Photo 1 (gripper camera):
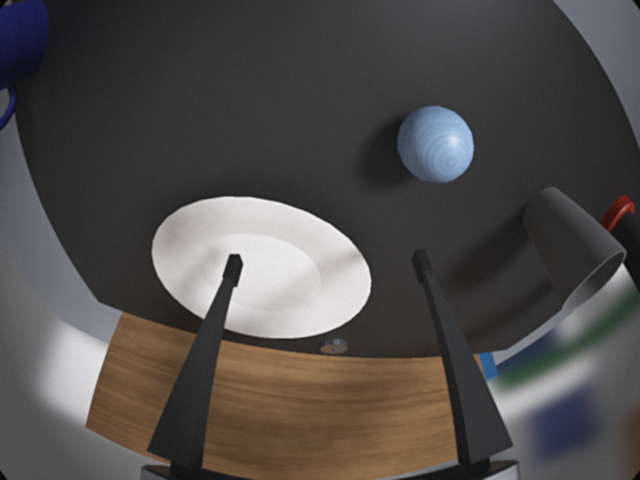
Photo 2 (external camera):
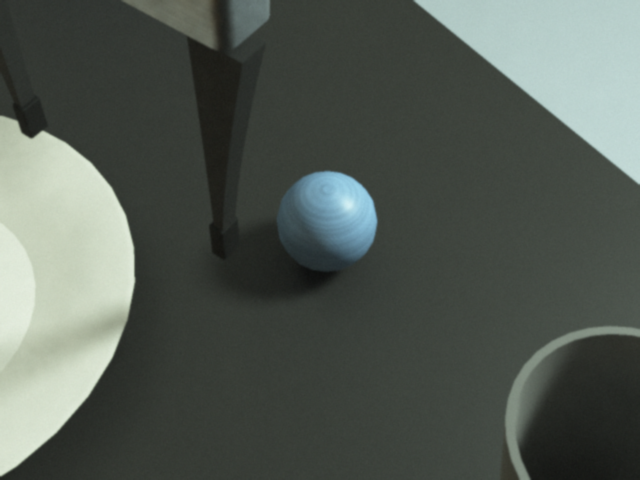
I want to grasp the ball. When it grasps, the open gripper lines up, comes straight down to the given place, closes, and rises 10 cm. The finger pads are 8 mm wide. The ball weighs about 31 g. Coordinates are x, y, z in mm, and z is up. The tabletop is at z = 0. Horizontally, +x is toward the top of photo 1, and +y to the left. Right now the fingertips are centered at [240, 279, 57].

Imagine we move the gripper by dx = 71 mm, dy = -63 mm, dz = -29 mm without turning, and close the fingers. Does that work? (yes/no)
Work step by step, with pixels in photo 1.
Open fingertips: [349, 125] and [508, 142]
Their height above the table: 28 mm
Way in: clear.
The fingers overlap it by 18 mm from their tips.
Width at the pads: 43 mm
Once gripped, the pads press on it about 15° from head-on.
Weight: about 31 g
Center of mass: [435, 144], 10 mm horizontally from the middle of where it's gripped
The pads can hold that.
Answer: yes

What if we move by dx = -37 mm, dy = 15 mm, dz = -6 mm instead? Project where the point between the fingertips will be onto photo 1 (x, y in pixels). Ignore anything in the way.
[305, 285]
